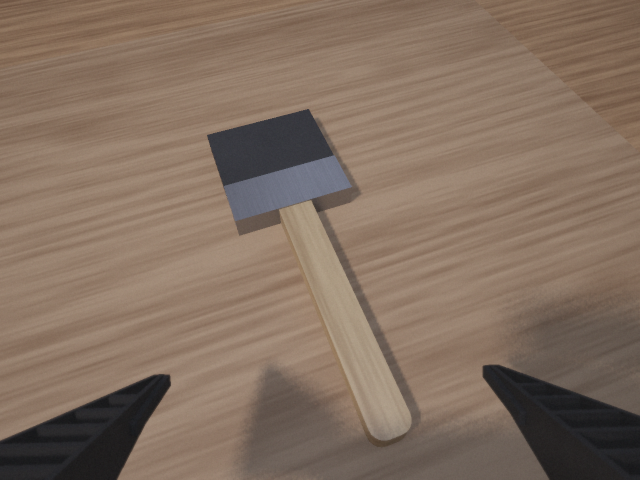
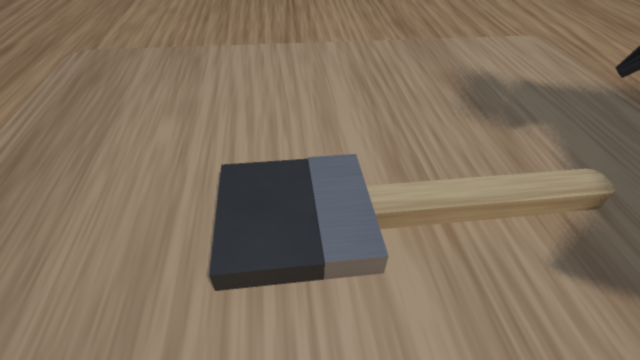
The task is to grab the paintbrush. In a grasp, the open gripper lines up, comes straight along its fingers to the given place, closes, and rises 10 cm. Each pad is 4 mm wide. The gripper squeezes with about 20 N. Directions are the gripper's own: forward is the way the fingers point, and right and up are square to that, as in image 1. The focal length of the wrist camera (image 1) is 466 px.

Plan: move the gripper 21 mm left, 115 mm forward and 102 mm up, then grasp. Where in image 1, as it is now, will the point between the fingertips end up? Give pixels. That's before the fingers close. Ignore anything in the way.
[278, 95]

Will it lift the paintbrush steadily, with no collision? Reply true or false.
false
